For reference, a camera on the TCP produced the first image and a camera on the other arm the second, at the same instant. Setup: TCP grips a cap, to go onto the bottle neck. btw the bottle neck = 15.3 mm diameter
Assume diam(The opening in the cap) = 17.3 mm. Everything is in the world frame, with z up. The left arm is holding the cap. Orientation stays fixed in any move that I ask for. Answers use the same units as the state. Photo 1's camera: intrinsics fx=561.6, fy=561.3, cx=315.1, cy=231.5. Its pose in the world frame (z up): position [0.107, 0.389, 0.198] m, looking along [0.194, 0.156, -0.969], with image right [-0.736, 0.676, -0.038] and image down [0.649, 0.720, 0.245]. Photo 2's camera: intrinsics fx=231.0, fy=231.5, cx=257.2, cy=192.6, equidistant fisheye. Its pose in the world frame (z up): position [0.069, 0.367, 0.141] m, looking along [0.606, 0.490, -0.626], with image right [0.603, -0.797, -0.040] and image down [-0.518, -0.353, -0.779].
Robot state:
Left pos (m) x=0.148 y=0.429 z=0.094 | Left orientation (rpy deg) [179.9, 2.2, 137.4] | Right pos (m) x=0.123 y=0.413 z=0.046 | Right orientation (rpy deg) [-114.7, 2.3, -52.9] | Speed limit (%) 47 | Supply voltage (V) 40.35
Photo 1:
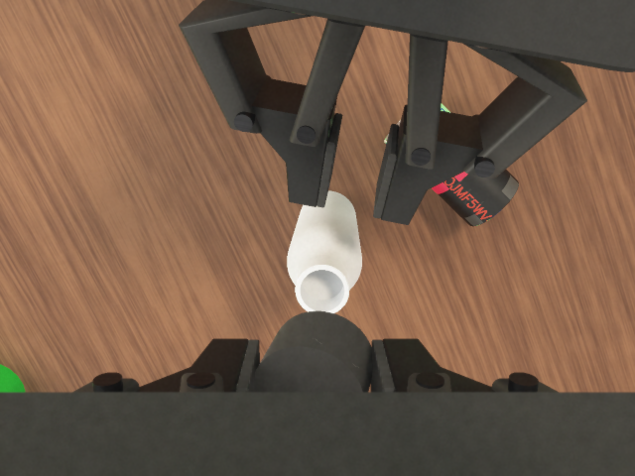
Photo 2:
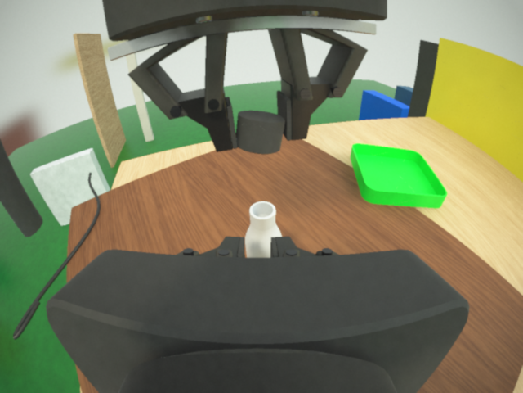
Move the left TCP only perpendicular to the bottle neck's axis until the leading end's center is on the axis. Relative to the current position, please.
x=0.002 y=0.000 z=0.000
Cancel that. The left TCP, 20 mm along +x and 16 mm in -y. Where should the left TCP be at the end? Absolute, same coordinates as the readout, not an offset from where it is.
x=0.168 y=0.413 z=0.094
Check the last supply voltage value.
40.35 V
